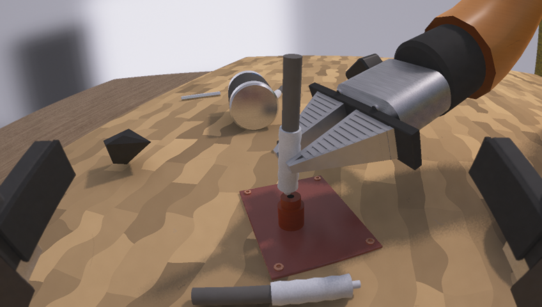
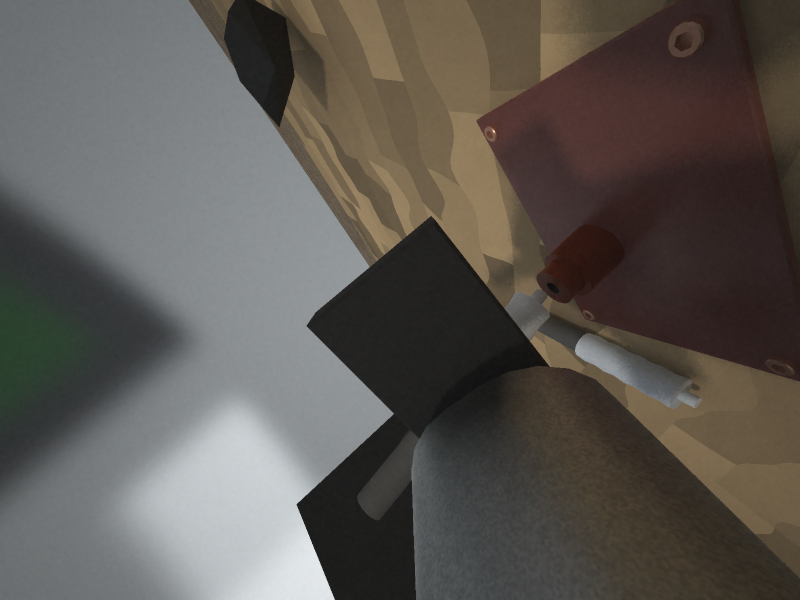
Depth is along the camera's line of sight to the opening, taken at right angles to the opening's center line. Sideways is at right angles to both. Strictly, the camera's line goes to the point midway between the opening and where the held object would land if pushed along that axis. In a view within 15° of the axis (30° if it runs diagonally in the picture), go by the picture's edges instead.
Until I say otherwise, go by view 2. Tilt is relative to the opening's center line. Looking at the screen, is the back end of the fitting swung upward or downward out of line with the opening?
downward

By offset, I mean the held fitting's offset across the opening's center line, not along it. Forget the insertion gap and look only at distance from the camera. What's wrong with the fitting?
Too far from the camera.

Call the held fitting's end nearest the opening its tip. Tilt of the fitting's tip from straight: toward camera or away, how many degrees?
Toward, 4°

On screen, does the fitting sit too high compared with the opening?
Yes
